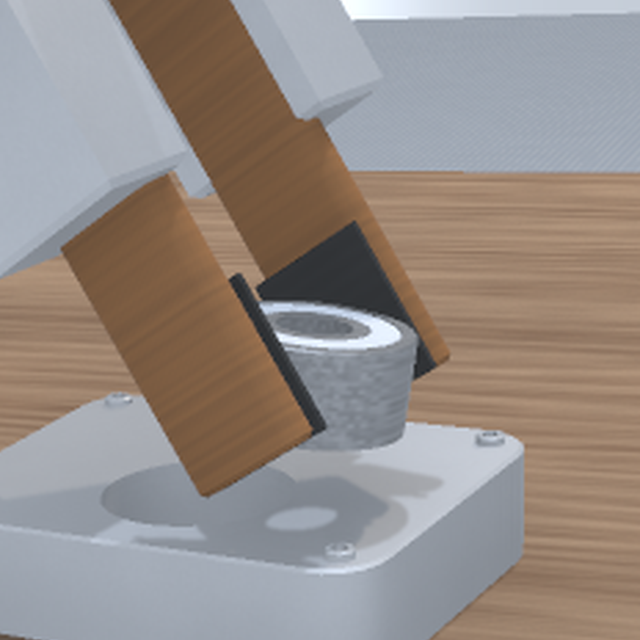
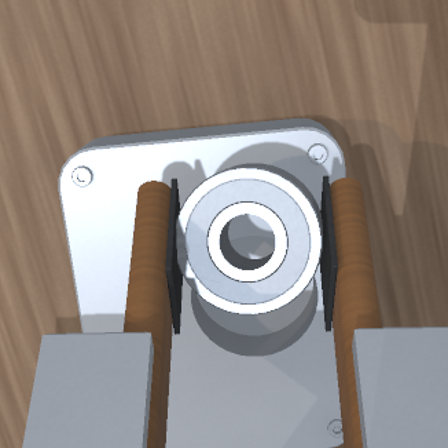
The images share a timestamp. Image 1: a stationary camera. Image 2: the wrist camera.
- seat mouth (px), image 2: [254, 297]
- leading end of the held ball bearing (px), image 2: [254, 233]
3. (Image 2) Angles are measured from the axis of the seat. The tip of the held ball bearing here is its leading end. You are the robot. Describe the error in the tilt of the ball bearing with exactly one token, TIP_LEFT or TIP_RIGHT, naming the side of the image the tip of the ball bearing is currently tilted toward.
TIP_RIGHT
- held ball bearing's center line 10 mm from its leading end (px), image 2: [248, 240]
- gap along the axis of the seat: 12.5 mm
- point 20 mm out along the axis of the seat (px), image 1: [190, 351]
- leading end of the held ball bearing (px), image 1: [302, 420]
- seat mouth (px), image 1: [198, 492]
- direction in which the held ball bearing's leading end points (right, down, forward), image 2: [0.10, -0.19, 0.98]
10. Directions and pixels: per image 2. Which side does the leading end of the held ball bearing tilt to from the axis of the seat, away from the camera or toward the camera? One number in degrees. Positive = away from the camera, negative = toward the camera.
7
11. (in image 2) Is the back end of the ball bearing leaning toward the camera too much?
Yes
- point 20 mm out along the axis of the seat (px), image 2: [255, 331]
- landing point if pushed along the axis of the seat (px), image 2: [253, 218]
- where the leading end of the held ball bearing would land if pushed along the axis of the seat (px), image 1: [304, 509]
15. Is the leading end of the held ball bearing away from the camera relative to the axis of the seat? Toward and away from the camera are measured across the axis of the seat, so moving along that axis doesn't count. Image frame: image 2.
no
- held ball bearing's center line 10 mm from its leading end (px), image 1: [311, 345]
